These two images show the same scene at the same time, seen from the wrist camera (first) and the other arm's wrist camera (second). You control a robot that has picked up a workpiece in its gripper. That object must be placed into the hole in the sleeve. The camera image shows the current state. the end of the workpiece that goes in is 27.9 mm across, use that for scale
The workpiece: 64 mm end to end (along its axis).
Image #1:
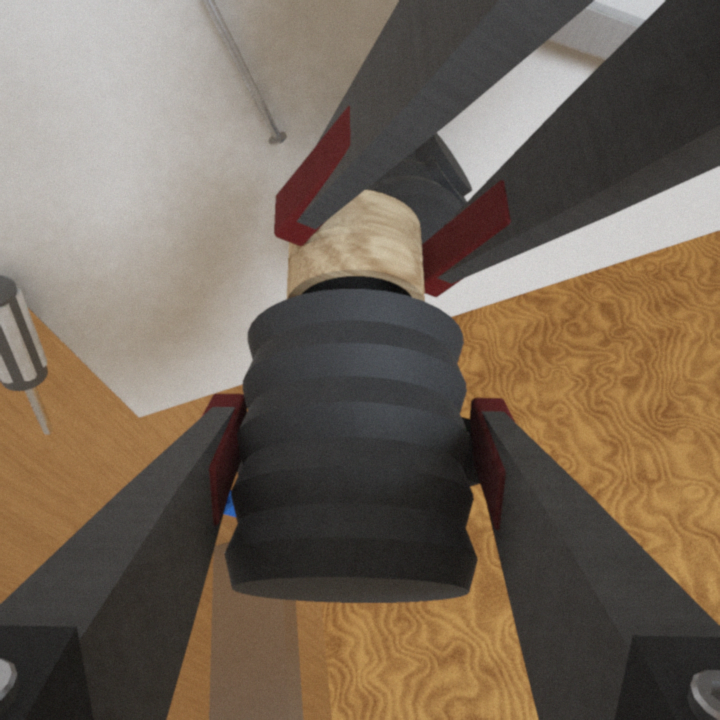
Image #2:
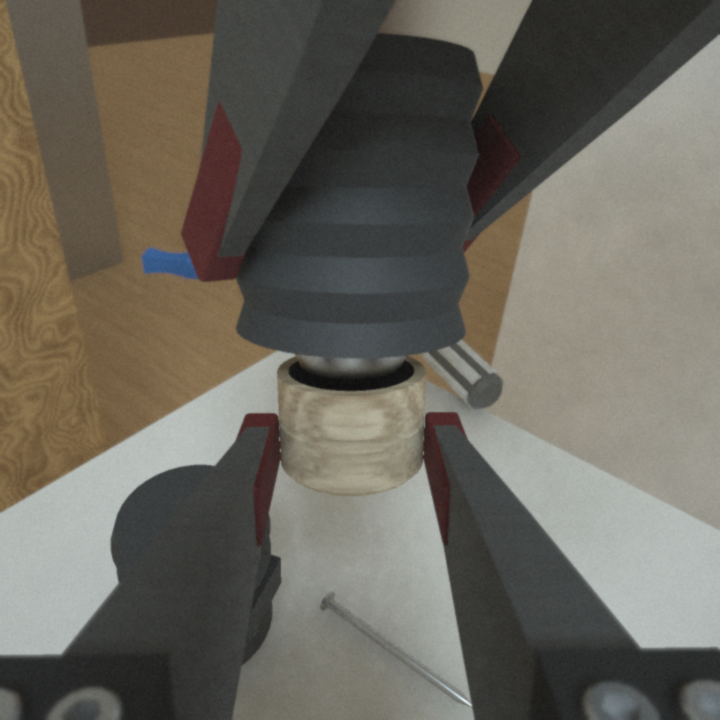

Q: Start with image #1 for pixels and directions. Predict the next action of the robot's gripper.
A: It's lined up and straight, so guide it straight in.

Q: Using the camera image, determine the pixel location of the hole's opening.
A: [355, 308]

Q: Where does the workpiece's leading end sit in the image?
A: [356, 313]

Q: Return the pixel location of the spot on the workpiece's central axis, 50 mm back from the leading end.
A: [351, 522]

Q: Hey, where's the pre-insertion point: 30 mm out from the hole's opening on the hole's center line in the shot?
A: [356, 425]

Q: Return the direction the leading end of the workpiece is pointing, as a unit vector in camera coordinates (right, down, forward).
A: [0.01, -0.90, 0.44]

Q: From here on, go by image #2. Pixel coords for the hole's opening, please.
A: [351, 369]

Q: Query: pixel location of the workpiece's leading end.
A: [350, 363]

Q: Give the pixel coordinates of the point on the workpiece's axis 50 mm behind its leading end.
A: [354, 128]

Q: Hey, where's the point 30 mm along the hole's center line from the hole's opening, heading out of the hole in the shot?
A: [350, 235]

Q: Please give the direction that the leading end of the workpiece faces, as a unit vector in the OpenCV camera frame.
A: [-0.02, 0.96, 0.30]

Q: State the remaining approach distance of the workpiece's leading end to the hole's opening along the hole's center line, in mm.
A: 1.4 mm

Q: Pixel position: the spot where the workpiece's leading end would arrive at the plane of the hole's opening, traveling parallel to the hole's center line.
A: [350, 369]

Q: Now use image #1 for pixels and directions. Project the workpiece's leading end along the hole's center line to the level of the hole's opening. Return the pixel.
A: [356, 308]

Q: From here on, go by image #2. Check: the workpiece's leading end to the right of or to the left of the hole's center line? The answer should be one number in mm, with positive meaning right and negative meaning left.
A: -0.2

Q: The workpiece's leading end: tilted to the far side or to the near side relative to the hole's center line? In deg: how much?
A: near side, 1°
